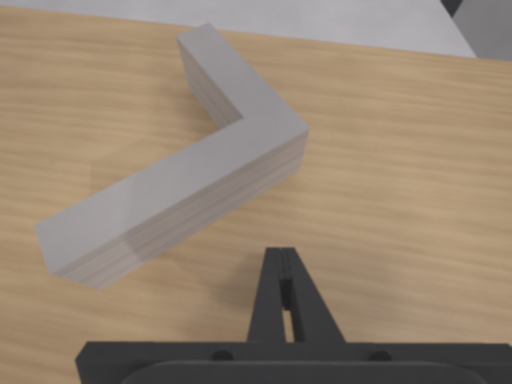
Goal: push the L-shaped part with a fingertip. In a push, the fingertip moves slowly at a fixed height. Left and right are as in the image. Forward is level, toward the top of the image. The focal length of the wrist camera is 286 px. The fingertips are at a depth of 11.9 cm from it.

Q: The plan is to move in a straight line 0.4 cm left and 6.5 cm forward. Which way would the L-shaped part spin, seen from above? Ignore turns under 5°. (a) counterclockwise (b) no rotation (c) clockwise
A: a

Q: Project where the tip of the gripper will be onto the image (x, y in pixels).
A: (268, 135)

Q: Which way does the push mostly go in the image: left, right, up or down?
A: up

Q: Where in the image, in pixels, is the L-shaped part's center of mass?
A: (207, 150)

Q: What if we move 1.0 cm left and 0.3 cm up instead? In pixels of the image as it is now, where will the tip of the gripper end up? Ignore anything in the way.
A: (255, 259)
